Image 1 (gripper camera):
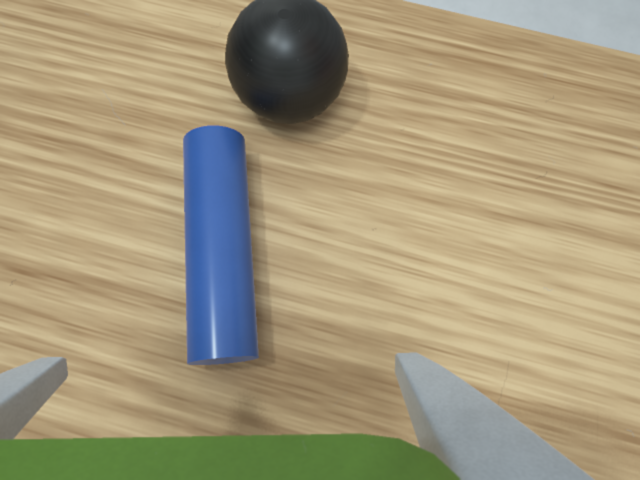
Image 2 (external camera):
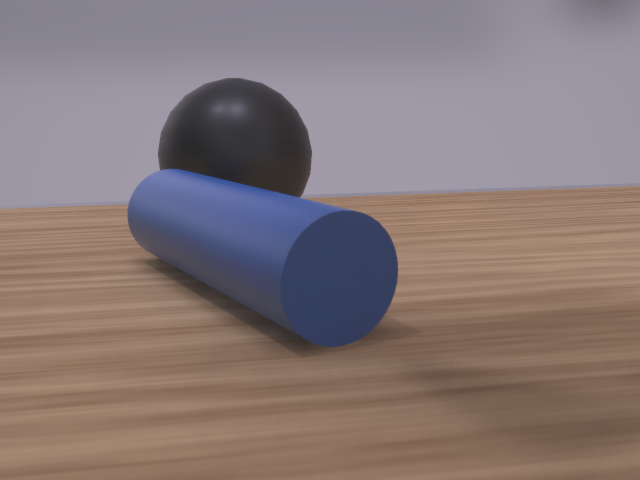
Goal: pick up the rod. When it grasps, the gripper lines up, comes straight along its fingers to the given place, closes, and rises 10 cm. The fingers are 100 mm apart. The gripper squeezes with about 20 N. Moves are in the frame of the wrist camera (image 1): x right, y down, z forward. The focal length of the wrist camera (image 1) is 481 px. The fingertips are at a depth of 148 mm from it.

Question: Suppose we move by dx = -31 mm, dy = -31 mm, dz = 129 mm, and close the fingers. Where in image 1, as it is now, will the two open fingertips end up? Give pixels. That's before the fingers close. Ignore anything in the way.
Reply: [131, 253] and [306, 252]

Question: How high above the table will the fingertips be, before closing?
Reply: 11 mm

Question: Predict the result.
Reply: It's held firmly, and lifts cleanly.

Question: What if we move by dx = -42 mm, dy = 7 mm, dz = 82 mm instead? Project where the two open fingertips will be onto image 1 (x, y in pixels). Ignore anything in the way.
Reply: [70, 336] and [281, 333]

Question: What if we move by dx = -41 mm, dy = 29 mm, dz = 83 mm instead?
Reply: [73, 381] and [283, 378]

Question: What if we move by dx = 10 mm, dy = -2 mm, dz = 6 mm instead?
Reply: [109, 355] and [423, 351]

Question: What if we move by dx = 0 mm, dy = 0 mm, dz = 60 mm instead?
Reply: [140, 330] and [373, 327]

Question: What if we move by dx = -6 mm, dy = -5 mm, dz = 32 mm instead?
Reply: [95, 331] and [364, 328]

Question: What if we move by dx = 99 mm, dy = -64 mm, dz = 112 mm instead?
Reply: [362, 193] and [546, 192]
